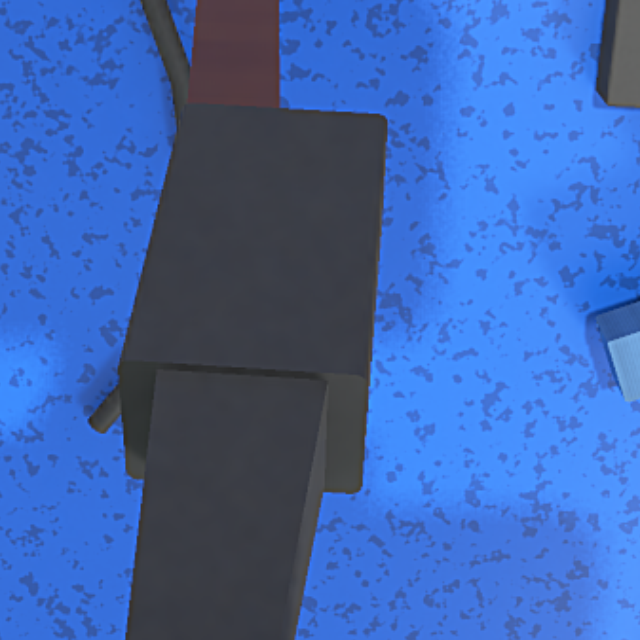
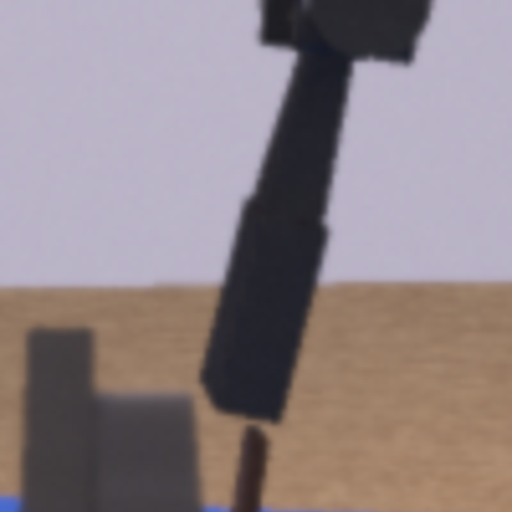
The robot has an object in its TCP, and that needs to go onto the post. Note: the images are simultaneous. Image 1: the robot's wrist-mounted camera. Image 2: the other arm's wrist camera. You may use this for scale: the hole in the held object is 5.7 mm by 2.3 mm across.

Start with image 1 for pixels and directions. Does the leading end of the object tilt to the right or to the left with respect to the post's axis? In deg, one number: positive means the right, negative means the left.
5
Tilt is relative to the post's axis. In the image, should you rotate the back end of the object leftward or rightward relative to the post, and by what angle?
Rightward, 5°
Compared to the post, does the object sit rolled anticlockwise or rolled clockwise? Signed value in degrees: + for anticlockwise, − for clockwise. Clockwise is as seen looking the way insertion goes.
1
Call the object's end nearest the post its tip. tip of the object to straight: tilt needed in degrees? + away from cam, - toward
+5°
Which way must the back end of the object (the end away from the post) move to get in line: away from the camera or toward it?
Toward it
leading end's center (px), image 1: (284,163)
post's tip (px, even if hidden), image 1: (230,173)
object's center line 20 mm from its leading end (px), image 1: (244,423)
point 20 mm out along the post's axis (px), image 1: (220,402)
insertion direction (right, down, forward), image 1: [-0.03, -0.60, 0.80]
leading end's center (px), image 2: (238,403)
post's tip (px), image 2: (257,429)
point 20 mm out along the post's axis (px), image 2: (286,234)
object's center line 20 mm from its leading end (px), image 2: (285,216)
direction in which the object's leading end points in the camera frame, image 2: [-0.24, 0.97, 0.05]
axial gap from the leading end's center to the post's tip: 1.8 mm
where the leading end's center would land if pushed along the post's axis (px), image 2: (235,420)
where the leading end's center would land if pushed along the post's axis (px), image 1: (284,146)
